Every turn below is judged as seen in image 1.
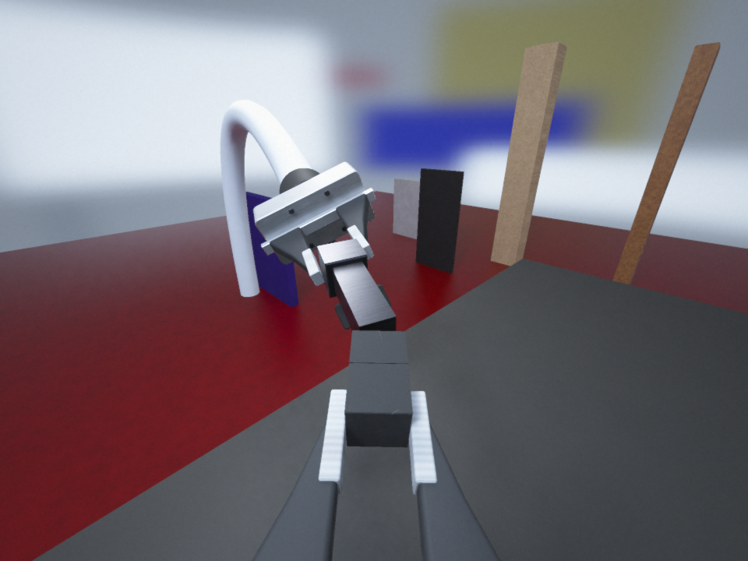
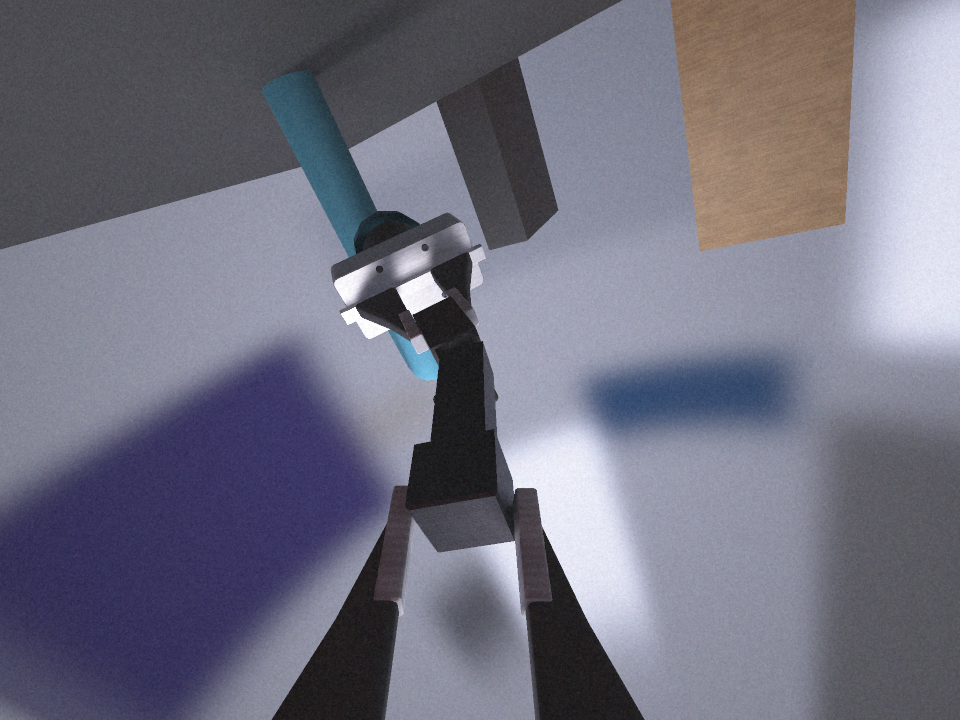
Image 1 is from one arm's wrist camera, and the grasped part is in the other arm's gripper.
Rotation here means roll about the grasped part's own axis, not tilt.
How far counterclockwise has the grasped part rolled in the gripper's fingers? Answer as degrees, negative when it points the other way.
-18
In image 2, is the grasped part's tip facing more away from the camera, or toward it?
away
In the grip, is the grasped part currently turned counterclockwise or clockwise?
clockwise
